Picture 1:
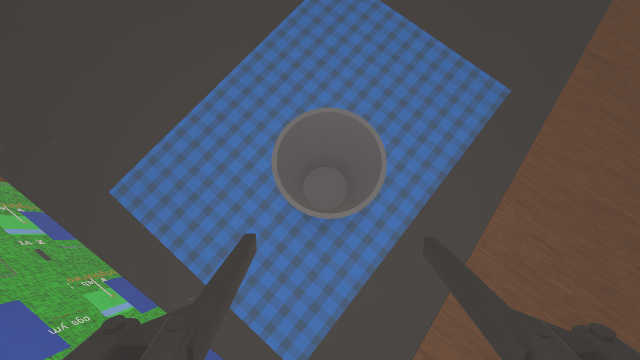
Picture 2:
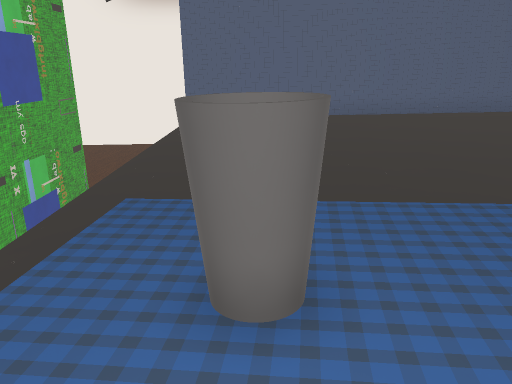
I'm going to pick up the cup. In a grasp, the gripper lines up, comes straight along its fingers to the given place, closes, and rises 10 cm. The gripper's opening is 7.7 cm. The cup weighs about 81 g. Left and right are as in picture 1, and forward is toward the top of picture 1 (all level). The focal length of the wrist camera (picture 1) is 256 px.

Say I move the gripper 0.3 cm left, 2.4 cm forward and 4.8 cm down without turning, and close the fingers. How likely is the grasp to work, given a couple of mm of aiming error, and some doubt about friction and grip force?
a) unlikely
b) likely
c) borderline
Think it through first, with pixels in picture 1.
Open fingertips: [270, 202] and [386, 204]
Their height above the table: 11.5 cm
Way in: clear.
The fingers overlap it by 0.2 cm from their tips.
They meet a corner or a slope.
That's too steep for friction to hold.
Answer: a

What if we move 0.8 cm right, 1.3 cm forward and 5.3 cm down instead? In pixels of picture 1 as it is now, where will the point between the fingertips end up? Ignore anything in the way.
[344, 220]

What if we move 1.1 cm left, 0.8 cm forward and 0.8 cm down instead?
[316, 227]

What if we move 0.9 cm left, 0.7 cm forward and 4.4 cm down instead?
[319, 229]

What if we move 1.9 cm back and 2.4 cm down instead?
[336, 279]

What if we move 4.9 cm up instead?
[354, 252]

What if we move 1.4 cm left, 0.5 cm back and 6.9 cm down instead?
[313, 247]

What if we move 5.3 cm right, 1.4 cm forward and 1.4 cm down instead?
[438, 216]

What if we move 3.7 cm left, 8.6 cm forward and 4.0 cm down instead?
[278, 111]
